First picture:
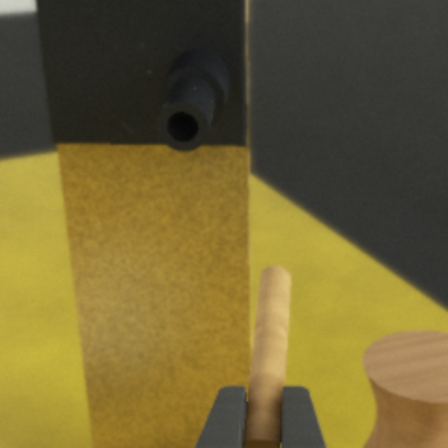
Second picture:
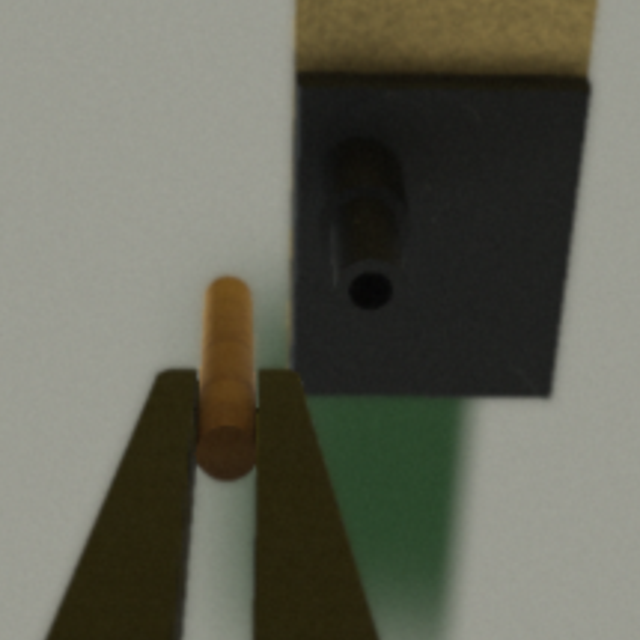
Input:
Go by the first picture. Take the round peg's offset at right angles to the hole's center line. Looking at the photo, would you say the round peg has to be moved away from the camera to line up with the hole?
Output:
No

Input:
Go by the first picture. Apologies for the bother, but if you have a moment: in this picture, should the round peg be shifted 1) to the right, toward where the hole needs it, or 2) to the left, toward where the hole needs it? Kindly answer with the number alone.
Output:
2

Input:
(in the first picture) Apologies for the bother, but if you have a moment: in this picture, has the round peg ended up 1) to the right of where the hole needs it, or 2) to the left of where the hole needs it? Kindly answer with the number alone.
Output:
1

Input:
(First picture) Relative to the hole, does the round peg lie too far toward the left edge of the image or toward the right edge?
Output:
It lies too far toward the right edge.

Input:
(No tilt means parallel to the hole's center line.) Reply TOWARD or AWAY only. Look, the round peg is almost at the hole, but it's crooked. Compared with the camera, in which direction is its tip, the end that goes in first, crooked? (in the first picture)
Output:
TOWARD

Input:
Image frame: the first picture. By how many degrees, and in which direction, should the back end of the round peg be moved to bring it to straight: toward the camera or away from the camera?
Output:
11°, toward the camera

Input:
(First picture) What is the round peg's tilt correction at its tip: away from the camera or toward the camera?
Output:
The tip needs 11° away from the camera.
